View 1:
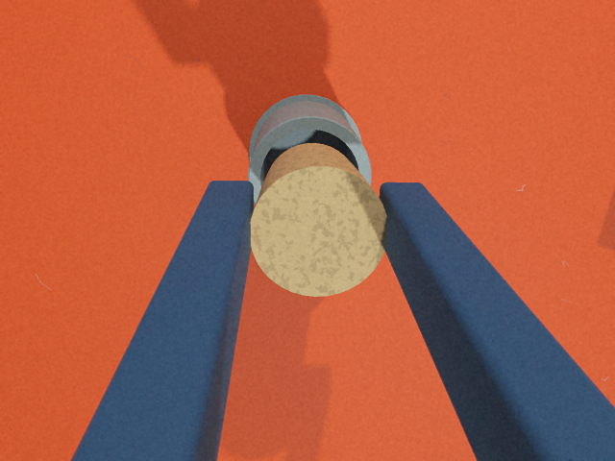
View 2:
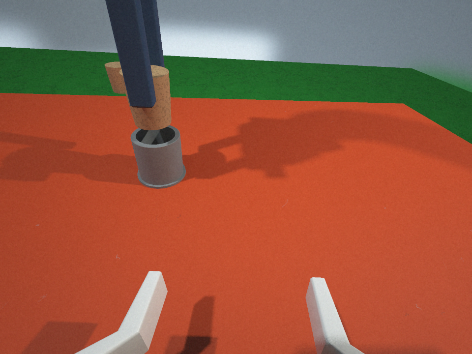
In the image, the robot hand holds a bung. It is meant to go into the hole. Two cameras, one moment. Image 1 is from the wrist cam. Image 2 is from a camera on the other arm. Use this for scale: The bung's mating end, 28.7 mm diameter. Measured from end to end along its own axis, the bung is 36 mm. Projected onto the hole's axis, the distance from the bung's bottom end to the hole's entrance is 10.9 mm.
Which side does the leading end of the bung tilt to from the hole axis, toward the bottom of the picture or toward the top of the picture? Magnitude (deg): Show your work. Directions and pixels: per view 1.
Leading end at (311, 189)
30 mm back along its center line: (317, 225)
If it were straight, that would be at (317, 224)
The difference has a component of 0.4 px toward the bottom of the picture
At about 4.12 px/mm, that's 0.4 / 4.12 = 0.1 mm
Its tail end leans asin(0.1 / 30) = 0° that way
=> 0 deg
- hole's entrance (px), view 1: (310, 178)
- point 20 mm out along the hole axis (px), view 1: (313, 198)
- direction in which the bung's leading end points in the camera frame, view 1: [-0.04, -0.34, 0.94]
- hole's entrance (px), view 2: (155, 134)
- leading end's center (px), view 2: (153, 121)
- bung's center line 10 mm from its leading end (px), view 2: (151, 109)
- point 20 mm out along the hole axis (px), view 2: (151, 110)
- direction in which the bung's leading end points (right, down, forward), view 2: [-0.07, 0.76, 0.64]
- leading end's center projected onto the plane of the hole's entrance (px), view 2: (155, 134)
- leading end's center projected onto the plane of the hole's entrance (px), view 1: (310, 179)
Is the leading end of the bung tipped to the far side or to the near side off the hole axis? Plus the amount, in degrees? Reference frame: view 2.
0 deg
